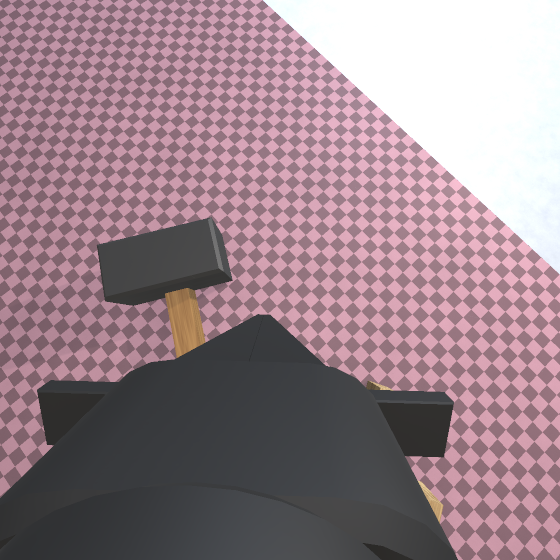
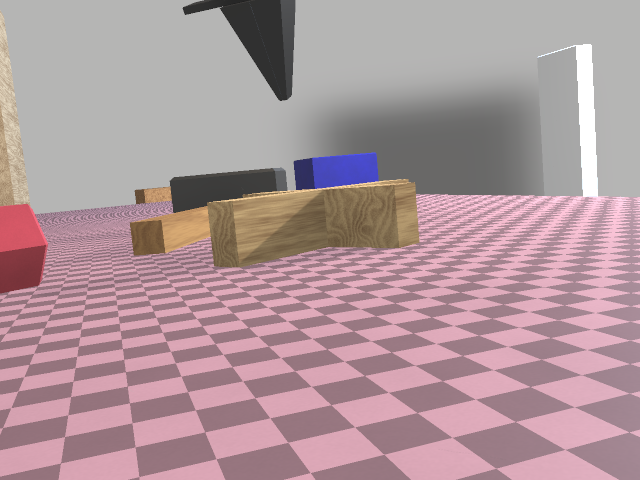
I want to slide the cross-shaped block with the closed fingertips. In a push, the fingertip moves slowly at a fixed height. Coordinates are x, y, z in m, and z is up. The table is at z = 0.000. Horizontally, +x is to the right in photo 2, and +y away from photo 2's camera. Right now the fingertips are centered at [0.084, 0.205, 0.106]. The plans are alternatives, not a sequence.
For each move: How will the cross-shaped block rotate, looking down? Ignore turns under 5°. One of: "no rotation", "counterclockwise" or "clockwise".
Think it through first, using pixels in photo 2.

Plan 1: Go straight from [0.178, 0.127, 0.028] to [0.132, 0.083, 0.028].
Center of mass: [324, 216]
Path: [422, 184] to [362, 192]
Looking along the push, its line passes 0.002 m right of the center of mass.
That leaves almost no lever to turn it.
Answer: no rotation

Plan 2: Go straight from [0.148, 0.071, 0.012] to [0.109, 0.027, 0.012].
Center of mass: [324, 216]
Path: [390, 215] to [330, 227]
Looking along the push, its line passes 0.020 m left of the center of mass.
Pushing on the left turns it clockwise.
Answer: clockwise
